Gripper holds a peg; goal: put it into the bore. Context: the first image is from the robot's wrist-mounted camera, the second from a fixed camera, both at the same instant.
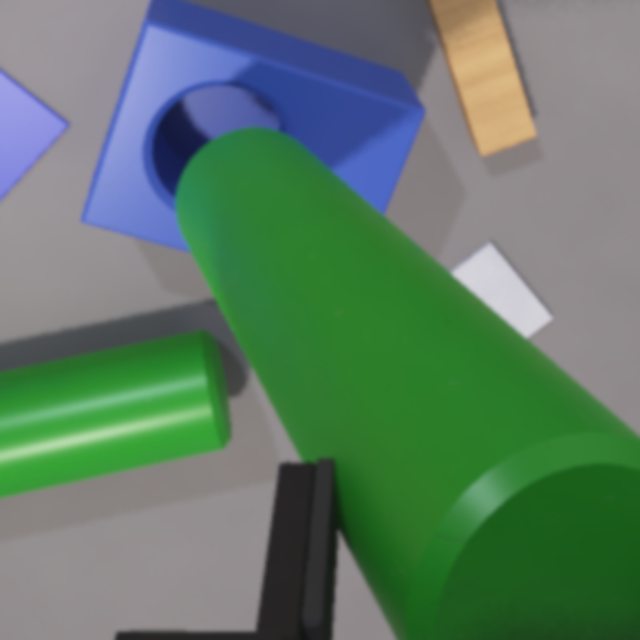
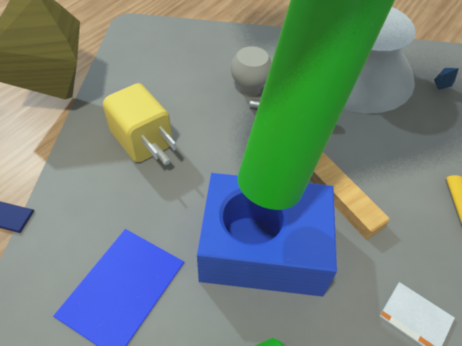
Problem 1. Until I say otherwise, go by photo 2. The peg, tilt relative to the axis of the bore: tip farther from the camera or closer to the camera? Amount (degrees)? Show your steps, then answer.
If it were straight, the peg would be seen about 36° from end-on
It's seen about 46° from end-on
Its back end leans 46 - 36 = 10° farther from the camera, so its tip points closer to the camera
Answer: Closer, 10°

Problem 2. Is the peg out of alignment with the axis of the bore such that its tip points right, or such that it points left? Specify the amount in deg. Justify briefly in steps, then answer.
Tip at (269, 186)
50 mm back along its center line: (301, 101)
If it were straight, that would be at (282, 111)
The difference has a component of 17.6 px right
At about 2.58 px/mm, that's 17.6 / 2.58 = 6.8 mm
Its back end leans asin(6.8 / 50) = 8° that way, so its tip points left
Answer: Left, 8°

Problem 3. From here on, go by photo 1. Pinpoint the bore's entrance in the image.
(221, 154)

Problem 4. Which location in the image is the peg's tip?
(249, 198)

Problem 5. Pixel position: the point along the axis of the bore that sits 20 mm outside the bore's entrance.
(222, 186)

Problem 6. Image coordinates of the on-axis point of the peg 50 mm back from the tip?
(316, 282)

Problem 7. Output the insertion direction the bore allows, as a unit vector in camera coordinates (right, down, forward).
[-0.13, -0.29, 0.95]

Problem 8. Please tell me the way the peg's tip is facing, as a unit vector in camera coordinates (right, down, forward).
[-0.32, -0.19, 0.93]

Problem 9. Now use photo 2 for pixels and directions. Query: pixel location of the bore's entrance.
(253, 214)

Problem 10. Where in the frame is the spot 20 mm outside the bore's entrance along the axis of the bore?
(256, 193)

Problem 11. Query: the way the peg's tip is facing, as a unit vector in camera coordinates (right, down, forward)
[-0.20, 0.69, 0.69]

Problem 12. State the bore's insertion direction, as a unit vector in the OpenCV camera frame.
[-0.03, 0.60, 0.80]

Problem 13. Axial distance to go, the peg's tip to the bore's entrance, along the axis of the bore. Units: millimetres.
25.1 mm

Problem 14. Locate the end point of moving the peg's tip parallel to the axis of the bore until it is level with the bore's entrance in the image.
(264, 213)

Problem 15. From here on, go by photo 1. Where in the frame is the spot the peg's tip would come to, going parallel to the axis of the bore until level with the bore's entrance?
(245, 156)

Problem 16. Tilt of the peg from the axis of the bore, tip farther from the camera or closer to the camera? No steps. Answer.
Farther

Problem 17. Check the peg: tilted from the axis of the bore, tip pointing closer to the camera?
No

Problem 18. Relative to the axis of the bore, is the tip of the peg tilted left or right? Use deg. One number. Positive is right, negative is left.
-11

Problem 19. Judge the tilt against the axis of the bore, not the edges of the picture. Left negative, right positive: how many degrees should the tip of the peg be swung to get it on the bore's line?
11°
